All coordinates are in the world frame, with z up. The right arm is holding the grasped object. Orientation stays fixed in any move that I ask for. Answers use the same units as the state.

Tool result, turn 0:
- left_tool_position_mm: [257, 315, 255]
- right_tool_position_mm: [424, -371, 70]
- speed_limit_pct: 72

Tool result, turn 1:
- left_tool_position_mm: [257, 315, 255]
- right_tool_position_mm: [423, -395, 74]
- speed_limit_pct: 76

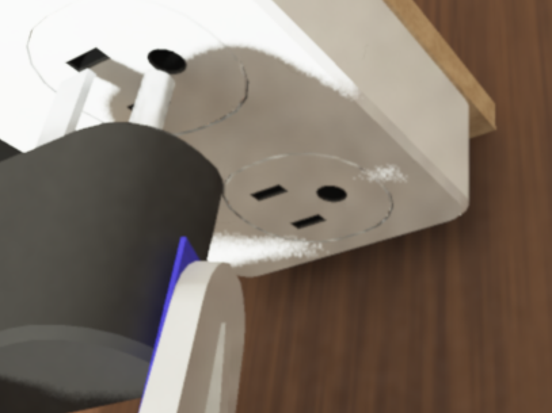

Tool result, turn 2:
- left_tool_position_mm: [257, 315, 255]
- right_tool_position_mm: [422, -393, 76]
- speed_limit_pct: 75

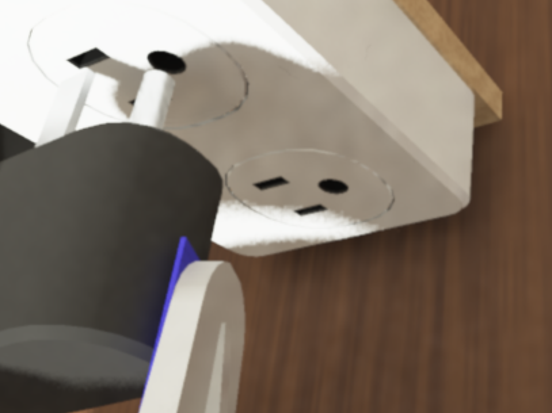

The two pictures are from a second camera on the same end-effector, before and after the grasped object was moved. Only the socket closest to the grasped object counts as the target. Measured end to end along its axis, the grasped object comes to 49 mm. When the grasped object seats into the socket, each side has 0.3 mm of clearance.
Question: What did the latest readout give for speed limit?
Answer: 75%

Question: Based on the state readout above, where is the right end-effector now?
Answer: [422, -393, 76]
